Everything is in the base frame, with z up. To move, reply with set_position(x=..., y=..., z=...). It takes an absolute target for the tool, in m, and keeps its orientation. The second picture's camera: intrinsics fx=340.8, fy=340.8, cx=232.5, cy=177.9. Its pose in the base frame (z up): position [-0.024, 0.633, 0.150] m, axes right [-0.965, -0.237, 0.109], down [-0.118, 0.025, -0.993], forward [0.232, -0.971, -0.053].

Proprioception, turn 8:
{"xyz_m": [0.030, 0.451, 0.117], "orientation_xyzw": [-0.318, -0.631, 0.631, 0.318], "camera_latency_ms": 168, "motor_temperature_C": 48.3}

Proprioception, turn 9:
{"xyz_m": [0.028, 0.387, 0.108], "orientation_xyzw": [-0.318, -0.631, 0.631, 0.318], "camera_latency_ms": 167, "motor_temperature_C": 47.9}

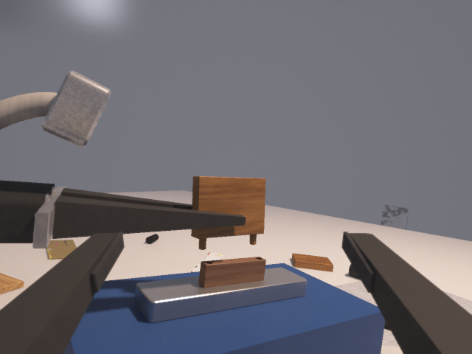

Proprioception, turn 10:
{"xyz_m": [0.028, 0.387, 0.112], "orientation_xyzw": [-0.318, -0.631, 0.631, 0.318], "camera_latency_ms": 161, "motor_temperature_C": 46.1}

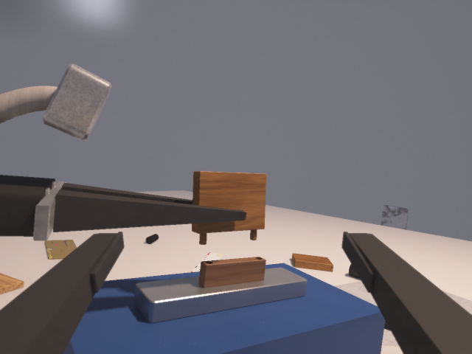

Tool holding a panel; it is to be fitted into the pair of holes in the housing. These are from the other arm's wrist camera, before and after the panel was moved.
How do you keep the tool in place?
set_position(x=0.028, y=0.387, z=0.112)
